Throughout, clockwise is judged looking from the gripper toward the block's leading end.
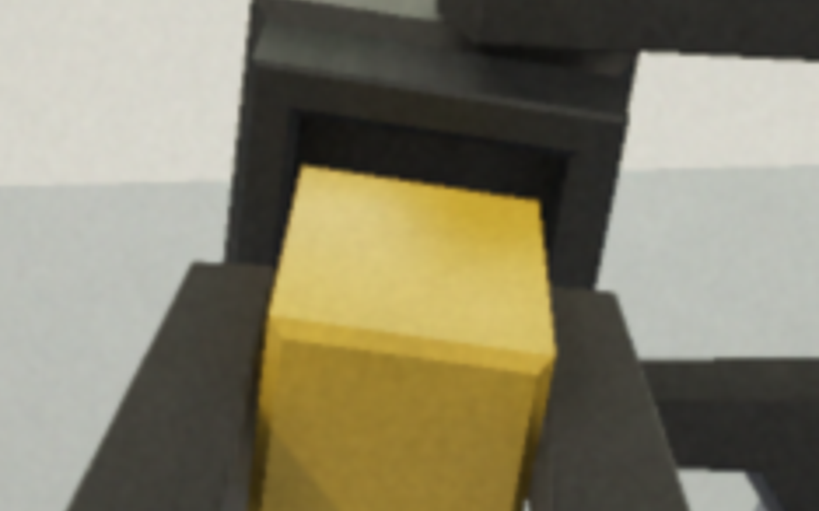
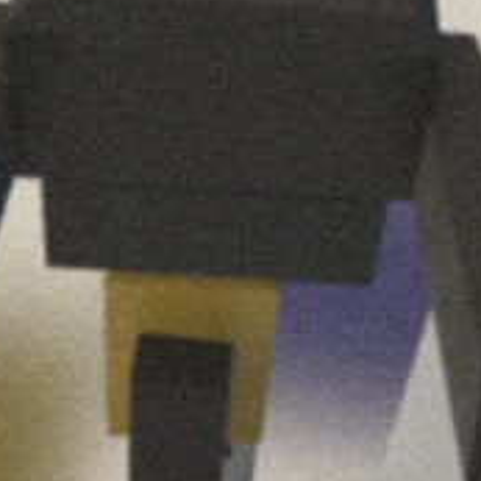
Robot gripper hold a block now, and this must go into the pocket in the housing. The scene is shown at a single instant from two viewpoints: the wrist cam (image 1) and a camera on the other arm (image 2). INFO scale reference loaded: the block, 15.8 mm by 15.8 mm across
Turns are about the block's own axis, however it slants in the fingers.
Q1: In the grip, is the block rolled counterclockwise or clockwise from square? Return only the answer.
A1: Clockwise
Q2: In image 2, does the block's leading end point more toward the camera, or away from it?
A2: Toward
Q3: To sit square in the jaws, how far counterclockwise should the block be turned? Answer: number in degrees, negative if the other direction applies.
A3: 4
